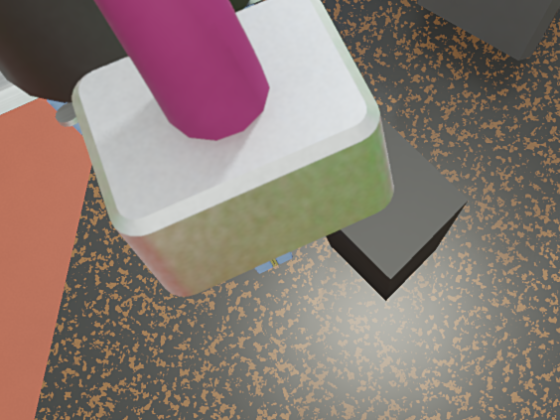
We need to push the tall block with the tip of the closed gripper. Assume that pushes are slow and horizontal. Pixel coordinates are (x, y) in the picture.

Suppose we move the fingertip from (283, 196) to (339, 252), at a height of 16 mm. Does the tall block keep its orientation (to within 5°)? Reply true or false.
false
